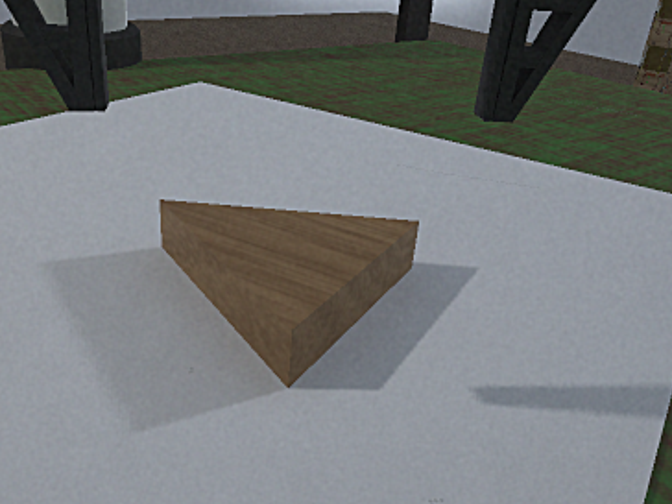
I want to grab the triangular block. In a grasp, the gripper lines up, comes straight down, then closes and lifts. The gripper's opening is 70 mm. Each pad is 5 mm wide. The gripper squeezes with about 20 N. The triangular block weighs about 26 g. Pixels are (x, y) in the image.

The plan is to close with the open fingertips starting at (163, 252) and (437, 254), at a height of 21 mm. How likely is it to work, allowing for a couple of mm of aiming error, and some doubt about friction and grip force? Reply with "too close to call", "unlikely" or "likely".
unlikely
